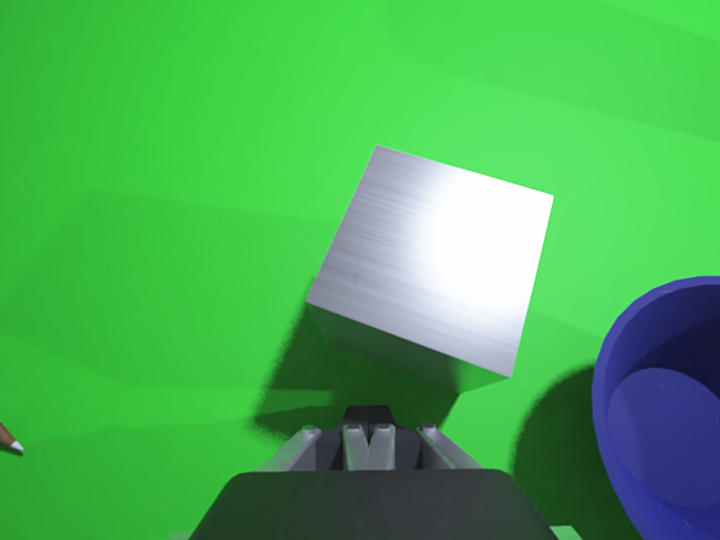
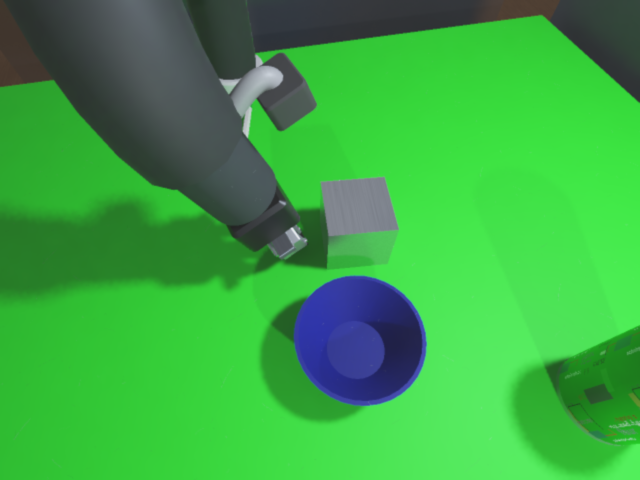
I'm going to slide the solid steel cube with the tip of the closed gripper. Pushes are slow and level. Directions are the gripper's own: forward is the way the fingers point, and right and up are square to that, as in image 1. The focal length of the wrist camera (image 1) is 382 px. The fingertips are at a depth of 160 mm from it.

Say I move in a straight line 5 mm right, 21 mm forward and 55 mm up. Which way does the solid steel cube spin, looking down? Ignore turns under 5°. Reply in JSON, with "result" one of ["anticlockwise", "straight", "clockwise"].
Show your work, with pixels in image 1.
The push goes from (368, 433) to (376, 299).
In image 1, it goes mostly up.
The center of mass is at (422, 280). Projected to the push's height, it's at (414, 301).
The push's line passes left of the center of mass.
Pushing up, left of the center of mass, turns it clockwise.
Answer: {"result": "clockwise"}

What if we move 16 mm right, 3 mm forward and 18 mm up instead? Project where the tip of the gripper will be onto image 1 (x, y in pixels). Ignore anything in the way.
(403, 388)
